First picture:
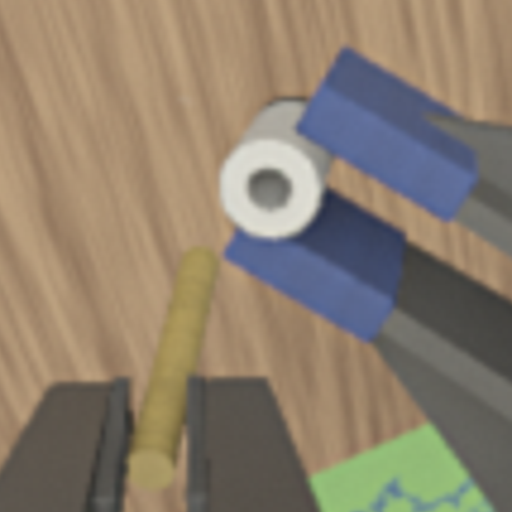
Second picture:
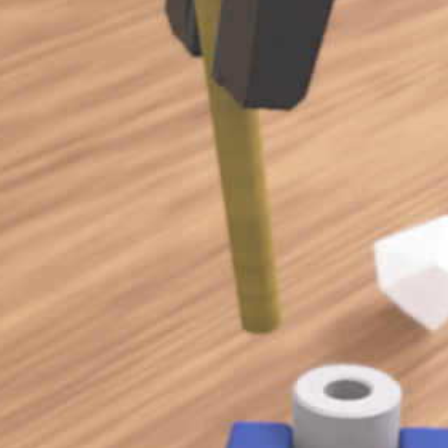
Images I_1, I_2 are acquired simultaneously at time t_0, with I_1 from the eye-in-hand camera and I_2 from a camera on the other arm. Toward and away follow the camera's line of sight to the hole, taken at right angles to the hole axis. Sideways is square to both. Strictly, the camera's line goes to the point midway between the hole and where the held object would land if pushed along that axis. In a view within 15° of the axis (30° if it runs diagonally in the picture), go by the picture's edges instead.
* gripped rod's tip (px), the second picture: [261, 323]
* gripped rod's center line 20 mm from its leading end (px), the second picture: [239, 147]
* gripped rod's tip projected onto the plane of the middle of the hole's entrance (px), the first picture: [210, 244]
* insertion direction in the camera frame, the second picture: [-0.03, 0.88, 0.47]
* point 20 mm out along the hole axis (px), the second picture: [353, 211]
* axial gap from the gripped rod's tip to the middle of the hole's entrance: 6.2 mm
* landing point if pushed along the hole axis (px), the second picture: [262, 373]
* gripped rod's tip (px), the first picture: [200, 263]
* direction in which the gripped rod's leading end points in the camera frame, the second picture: [0.05, 0.81, 0.59]
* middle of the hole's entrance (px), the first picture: [268, 190]
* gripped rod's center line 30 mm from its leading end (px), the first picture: [162, 419]
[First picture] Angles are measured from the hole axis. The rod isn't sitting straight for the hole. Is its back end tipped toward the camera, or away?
Away
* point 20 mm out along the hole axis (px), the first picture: [237, 250]
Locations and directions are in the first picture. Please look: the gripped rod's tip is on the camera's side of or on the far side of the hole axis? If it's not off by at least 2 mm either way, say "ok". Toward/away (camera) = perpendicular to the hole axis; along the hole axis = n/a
far side
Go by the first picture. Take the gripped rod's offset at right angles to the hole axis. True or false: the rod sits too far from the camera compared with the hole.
True
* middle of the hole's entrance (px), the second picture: [346, 387]
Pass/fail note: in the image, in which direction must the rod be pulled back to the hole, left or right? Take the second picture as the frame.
Right
